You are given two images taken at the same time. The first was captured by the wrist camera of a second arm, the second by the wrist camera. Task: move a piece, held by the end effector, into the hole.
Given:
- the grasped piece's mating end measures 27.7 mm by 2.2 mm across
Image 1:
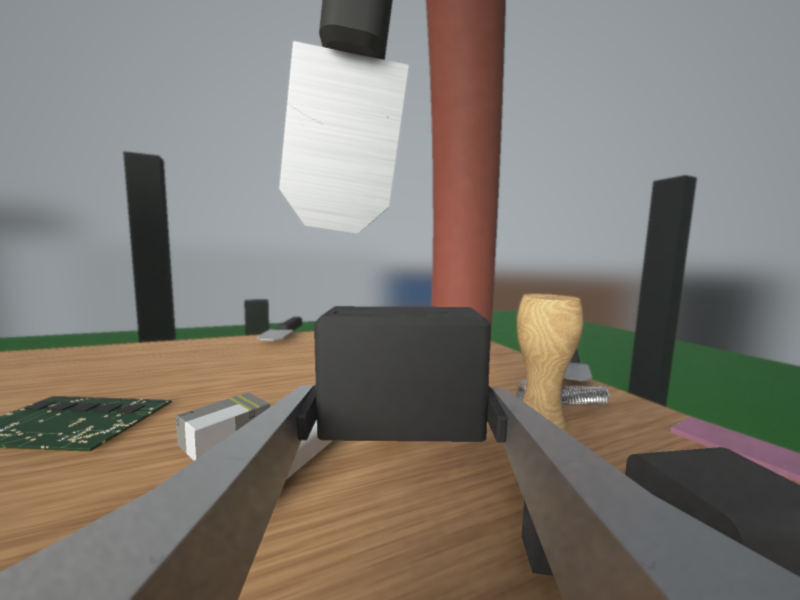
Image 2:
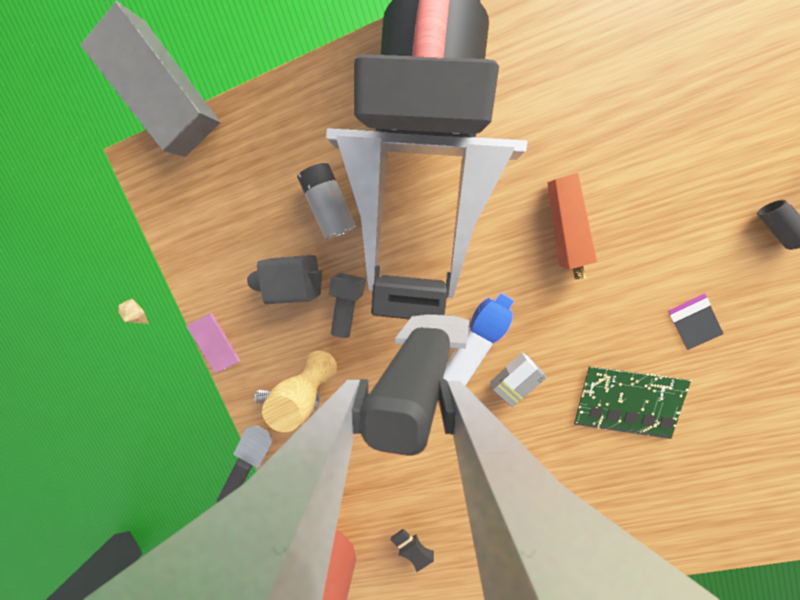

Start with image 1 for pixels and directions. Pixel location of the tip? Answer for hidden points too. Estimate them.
(331, 229)
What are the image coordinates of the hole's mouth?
(391, 312)
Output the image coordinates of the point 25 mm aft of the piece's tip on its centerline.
(343, 129)
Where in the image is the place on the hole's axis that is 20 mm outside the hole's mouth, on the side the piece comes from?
(391, 235)
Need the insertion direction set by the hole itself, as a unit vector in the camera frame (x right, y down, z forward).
[0.00, 0.99, 0.13]
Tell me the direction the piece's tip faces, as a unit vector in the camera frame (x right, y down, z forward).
[-0.15, 0.98, 0.14]
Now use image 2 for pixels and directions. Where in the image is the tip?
(441, 316)
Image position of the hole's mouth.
(413, 300)
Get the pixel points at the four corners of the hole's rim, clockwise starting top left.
(388, 294), (440, 299), (439, 306), (388, 301)
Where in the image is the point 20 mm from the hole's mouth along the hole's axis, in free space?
(411, 309)
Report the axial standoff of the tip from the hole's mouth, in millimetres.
21.4
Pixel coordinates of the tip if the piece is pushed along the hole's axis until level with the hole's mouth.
(440, 306)
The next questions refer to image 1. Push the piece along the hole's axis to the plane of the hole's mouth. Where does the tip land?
(333, 310)
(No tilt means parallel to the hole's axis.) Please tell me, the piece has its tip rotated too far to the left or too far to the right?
Too far to the left.
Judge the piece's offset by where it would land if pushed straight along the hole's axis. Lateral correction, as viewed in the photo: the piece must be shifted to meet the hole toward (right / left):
Right
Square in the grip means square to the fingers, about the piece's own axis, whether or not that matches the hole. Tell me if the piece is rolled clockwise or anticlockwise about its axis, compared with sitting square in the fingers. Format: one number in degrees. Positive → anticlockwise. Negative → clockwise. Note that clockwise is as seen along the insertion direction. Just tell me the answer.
0
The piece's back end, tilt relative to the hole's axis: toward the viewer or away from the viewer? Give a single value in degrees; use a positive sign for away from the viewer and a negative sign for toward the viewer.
-1
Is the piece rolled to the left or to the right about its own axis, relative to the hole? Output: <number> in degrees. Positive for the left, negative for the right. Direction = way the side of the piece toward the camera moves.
-5
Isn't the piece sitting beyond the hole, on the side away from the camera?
Yes
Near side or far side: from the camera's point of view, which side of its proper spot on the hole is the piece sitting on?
Far side
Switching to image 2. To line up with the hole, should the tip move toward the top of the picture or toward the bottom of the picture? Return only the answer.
Up
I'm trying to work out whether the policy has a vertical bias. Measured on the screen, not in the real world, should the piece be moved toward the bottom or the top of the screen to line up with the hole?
Top
